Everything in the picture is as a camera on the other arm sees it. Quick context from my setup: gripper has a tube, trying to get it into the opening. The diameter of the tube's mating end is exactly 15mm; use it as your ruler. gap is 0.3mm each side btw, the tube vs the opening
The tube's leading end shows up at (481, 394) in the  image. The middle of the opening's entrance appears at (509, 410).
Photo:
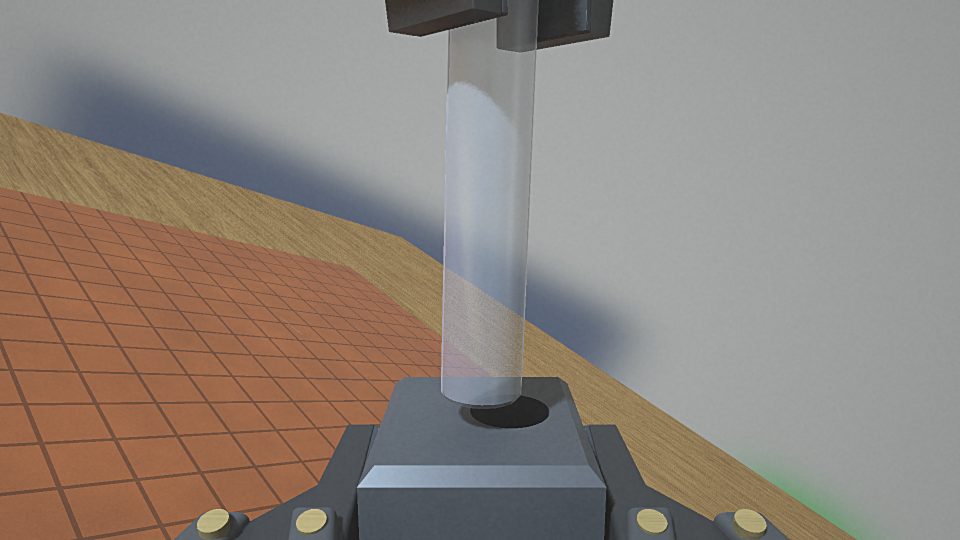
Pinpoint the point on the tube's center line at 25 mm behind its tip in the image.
(485, 261)

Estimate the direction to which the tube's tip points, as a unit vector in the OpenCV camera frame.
[-0.03, 0.99, 0.16]

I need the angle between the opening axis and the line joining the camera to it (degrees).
66

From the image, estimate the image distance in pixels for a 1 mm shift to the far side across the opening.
2.2

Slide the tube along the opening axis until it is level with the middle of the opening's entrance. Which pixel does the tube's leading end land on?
(481, 421)

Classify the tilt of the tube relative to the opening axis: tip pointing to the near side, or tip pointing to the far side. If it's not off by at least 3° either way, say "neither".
neither

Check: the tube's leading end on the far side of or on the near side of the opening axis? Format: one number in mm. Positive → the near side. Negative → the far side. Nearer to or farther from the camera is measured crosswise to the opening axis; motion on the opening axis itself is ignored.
+5.2

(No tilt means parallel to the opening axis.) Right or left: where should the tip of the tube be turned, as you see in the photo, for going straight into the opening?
right

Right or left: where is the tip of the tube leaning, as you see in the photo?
left
